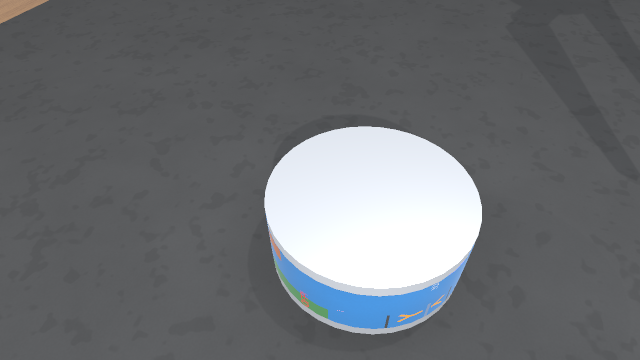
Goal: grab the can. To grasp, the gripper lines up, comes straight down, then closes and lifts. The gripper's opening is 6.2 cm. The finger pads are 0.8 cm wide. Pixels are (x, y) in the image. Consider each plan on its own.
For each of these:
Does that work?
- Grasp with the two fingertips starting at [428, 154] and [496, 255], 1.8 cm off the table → No
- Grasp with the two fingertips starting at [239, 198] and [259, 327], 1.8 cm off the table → No
